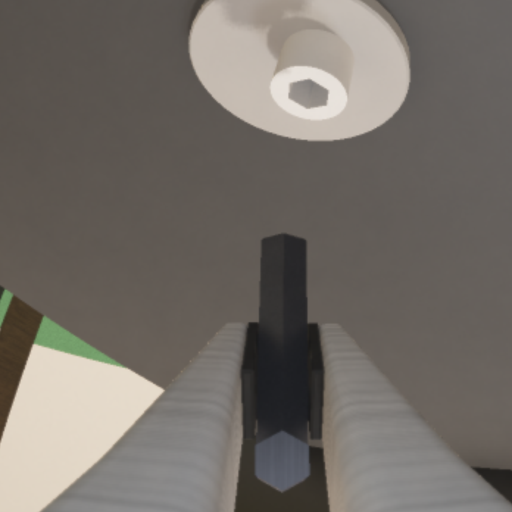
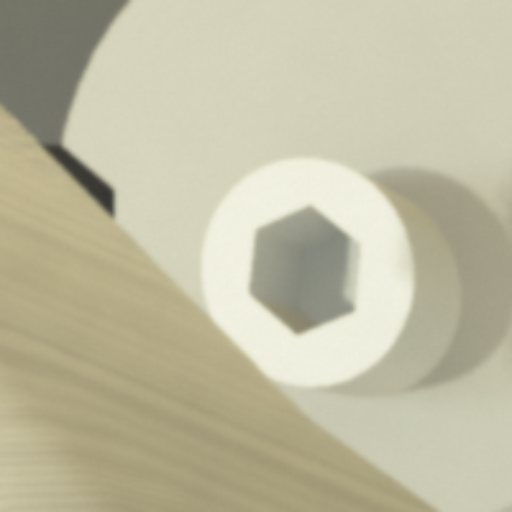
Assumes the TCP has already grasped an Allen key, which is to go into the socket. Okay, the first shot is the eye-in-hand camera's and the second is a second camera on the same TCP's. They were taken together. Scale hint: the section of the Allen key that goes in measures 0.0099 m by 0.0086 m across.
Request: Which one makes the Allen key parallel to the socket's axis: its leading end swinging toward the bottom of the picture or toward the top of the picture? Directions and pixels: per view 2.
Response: down

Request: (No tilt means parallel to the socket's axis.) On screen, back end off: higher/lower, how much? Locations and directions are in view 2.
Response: Lower, 12°

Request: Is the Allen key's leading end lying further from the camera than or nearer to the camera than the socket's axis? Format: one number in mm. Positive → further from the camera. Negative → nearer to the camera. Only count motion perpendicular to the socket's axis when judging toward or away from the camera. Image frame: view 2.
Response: 1.4

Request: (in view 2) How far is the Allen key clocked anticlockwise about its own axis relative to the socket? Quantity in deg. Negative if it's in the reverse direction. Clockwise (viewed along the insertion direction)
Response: 1
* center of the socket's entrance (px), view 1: [308, 94]
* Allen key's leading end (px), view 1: [283, 243]
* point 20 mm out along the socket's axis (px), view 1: [290, 162]
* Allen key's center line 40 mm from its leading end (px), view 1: [282, 452]
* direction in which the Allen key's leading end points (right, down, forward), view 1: [0.00, -0.85, 0.52]
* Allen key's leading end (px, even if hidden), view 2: [64, 221]
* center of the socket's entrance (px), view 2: [303, 269]
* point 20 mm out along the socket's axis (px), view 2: [206, 233]
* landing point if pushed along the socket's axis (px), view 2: [281, 292]
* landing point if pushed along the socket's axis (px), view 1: [319, 97]
